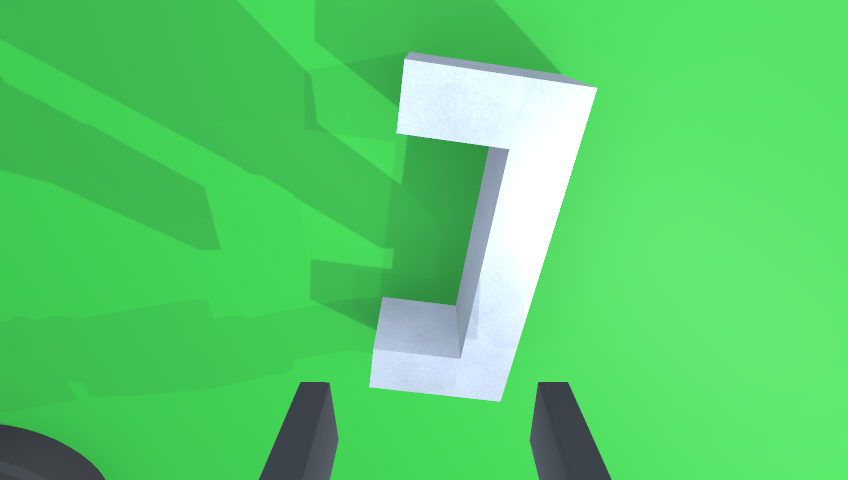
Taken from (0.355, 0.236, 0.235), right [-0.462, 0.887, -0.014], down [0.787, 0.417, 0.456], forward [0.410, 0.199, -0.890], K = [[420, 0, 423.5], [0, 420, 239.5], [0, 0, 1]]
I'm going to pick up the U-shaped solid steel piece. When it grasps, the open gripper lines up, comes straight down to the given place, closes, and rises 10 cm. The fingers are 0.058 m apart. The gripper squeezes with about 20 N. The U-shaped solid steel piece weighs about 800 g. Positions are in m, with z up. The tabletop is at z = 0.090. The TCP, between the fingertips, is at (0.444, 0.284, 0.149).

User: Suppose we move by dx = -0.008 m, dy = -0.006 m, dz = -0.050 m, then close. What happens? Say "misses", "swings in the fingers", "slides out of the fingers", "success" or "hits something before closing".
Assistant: hits something before closing

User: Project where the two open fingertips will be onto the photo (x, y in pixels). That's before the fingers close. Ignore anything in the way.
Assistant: (355, 288) and (505, 287)

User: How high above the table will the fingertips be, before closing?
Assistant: 0.009 m
